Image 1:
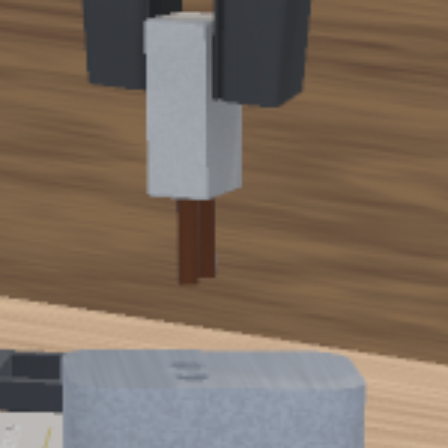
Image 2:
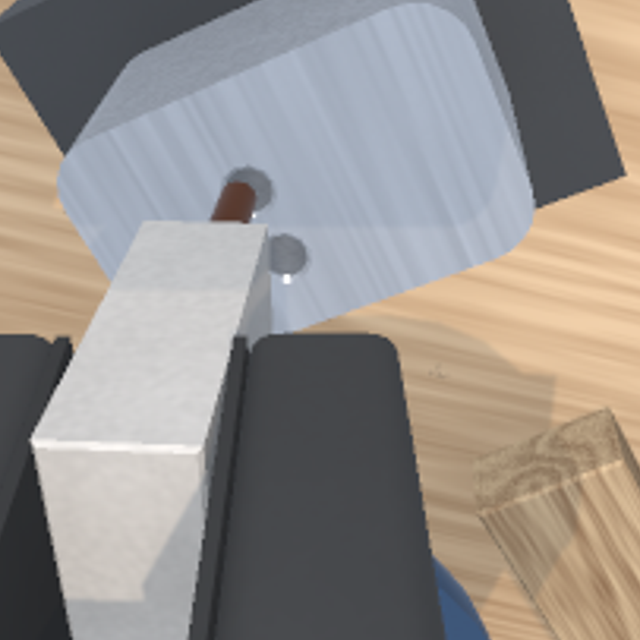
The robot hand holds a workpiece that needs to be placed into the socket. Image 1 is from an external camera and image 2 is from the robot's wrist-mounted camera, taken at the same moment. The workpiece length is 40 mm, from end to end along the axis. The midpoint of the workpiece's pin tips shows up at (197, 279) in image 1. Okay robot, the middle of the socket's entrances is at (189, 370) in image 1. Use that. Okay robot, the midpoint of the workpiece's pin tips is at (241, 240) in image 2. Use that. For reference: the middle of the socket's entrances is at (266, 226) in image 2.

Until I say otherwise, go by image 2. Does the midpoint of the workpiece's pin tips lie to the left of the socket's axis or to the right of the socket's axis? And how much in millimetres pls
2.0 mm left
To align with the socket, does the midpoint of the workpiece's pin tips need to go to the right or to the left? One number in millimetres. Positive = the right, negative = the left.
2.0
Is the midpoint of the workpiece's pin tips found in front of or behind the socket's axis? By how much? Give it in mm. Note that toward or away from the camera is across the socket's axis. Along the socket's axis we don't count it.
5.0 mm in front
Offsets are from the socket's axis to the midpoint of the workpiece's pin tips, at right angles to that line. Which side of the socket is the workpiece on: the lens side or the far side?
the lens side
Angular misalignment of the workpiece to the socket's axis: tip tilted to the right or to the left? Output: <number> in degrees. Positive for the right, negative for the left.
1
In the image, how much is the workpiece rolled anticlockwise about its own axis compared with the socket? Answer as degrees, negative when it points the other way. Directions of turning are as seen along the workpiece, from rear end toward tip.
-24
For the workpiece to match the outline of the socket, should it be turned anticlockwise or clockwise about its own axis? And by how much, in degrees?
24 deg anticlockwise
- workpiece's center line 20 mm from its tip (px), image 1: (195, 150)
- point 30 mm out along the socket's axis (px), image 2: (224, 404)
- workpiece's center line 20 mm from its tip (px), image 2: (199, 367)
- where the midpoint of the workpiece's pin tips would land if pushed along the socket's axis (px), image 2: (258, 177)
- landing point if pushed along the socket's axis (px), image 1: (197, 363)
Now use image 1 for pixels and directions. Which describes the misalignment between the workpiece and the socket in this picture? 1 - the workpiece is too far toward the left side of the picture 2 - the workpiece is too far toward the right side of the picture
2
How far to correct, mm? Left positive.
1.2 mm
